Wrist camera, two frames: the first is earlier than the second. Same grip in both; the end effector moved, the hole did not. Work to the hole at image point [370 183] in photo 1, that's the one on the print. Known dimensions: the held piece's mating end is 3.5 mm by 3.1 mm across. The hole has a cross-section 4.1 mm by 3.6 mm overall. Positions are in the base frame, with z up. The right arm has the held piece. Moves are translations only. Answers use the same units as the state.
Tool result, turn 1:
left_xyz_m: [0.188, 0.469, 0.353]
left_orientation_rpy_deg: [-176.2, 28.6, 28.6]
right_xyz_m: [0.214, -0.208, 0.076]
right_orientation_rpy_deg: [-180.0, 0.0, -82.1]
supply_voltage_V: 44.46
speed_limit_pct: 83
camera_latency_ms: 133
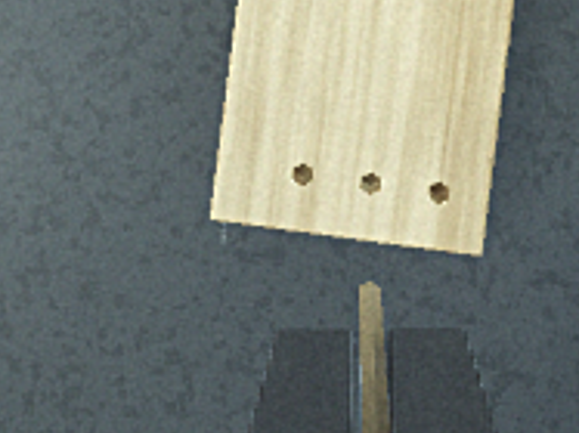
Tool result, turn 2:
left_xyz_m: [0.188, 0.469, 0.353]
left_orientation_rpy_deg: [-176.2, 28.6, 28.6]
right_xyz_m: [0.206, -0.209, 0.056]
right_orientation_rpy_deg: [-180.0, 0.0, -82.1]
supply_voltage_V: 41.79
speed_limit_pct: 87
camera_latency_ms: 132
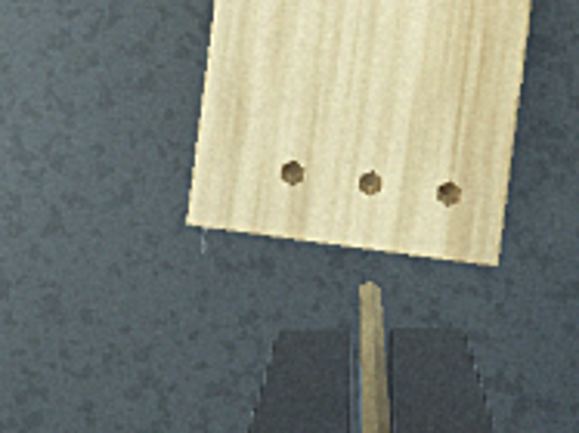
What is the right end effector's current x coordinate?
0.206

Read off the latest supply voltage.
41.79 V
